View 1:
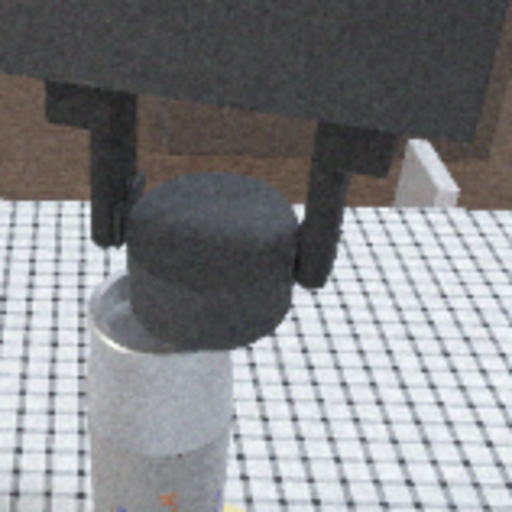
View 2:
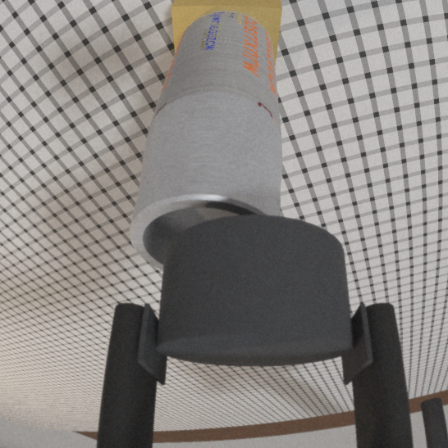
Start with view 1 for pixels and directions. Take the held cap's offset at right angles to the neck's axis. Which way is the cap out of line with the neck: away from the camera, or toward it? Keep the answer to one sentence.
It is out of line toward the camera.
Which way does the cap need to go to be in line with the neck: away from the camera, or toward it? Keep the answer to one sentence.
It needs to go away from the camera.
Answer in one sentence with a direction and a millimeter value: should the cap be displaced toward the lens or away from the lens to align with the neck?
It should be displaced 0.8 mm away from the lens.
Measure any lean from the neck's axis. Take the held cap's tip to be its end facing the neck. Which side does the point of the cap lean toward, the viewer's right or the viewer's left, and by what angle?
The viewer's right, 2°
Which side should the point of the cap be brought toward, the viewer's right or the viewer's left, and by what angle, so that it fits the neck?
The viewer's left, 2°
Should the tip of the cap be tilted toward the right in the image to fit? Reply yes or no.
no
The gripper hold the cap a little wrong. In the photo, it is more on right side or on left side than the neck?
Right side
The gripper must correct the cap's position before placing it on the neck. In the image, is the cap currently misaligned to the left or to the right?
To the right
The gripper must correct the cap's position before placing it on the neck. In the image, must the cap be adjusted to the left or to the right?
To the left
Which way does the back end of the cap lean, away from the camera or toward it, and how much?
Toward the camera, 5 degrees.
